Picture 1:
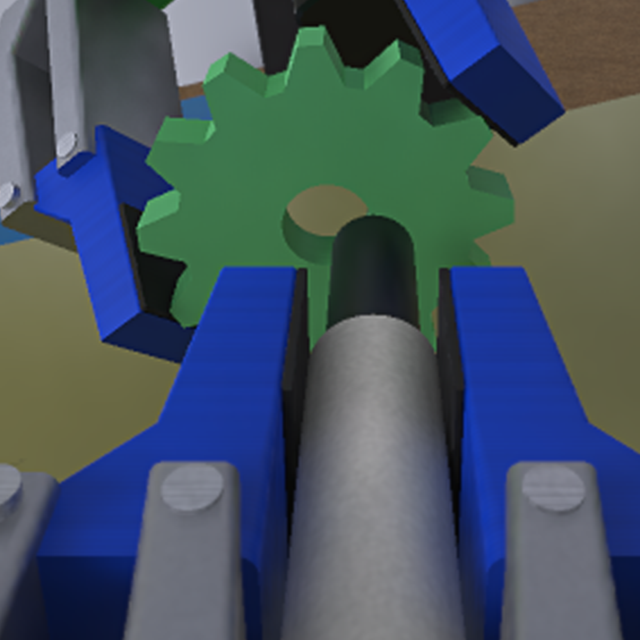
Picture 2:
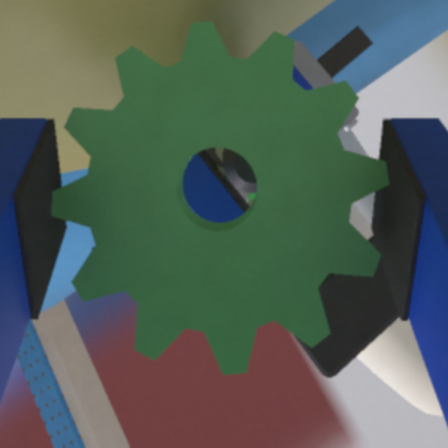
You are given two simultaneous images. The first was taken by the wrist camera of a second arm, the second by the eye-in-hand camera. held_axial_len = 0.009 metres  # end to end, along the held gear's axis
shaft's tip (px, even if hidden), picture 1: (373, 243)
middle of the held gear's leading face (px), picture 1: (326, 225)
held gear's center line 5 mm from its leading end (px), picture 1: (327, 209)
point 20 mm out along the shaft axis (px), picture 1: (373, 176)
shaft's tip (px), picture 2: (252, 163)
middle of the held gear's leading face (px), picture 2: (219, 183)
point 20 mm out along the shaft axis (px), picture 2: (259, 172)
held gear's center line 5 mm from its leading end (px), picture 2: (218, 186)
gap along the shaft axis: 7.9 mm
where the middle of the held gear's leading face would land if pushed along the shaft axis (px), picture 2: (219, 179)
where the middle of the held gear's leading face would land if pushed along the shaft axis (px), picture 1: (324, 254)
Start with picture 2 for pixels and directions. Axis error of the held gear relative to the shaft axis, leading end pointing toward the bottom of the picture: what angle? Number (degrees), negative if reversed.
0.0
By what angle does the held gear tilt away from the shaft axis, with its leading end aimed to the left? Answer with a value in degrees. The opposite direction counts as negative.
-2.6
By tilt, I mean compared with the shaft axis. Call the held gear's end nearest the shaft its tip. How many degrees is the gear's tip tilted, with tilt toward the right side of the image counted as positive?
2.6°
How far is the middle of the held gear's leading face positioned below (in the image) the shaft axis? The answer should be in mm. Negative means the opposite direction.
2.9
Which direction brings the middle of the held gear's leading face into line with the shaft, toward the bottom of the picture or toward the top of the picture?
up
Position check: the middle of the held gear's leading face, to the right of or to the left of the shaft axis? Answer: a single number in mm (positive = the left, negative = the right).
6.3
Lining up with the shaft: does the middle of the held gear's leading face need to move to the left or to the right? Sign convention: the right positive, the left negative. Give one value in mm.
6.3
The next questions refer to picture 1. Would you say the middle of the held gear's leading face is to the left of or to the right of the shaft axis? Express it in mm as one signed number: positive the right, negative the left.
-6.6
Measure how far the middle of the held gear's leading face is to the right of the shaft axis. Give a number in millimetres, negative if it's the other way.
-6.6
